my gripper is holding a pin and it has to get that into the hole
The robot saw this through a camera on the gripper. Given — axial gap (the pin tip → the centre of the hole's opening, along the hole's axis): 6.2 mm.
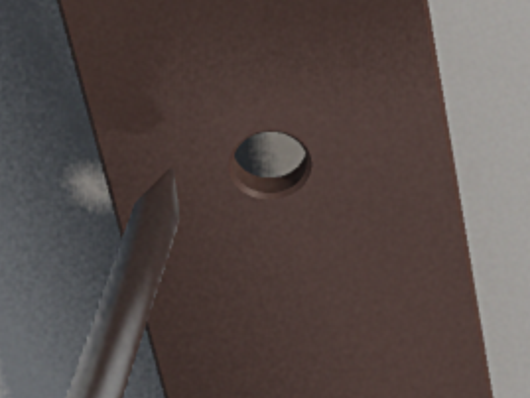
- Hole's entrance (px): (269, 165)
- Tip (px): (170, 171)
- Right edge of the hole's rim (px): (307, 165)
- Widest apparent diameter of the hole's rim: 74 px
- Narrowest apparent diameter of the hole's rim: 61 px
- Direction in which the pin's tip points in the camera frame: [0.24, -0.58, 0.77]
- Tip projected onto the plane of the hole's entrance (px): (172, 127)
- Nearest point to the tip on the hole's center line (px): (271, 210)

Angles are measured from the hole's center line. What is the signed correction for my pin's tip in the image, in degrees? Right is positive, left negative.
-11°

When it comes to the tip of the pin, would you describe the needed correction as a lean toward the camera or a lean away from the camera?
Away

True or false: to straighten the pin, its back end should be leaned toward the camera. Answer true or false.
true

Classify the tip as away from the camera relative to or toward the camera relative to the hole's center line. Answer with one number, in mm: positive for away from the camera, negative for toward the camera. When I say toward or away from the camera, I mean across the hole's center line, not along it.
-3.7

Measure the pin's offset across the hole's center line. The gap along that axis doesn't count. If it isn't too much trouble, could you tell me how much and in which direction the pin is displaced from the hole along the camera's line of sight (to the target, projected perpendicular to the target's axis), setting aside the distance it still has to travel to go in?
3.7 mm toward the camera
